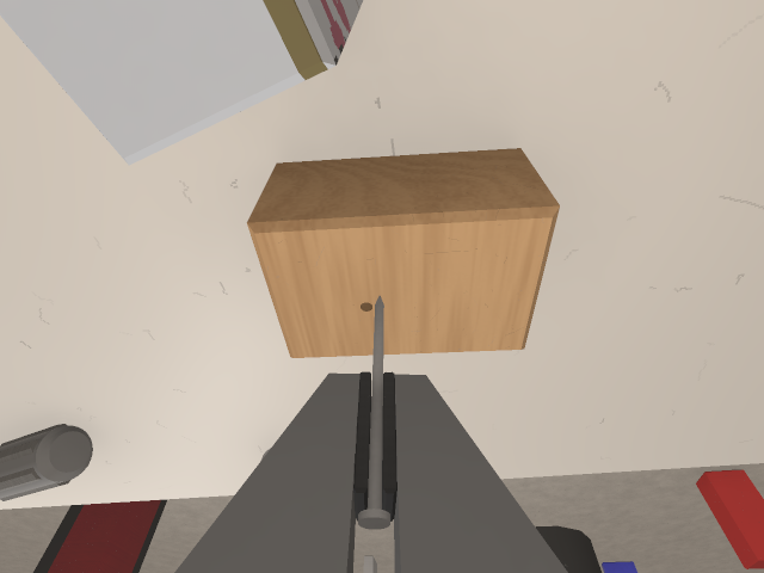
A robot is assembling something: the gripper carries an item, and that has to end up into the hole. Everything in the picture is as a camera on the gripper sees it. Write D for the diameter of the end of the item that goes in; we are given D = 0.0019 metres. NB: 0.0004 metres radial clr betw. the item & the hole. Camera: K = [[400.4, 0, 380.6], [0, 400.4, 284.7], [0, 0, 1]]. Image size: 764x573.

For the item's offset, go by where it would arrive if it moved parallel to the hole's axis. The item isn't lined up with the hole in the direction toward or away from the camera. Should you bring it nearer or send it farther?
Farther
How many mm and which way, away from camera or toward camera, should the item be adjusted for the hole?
3.5 mm away from the camera.
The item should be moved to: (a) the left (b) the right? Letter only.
a
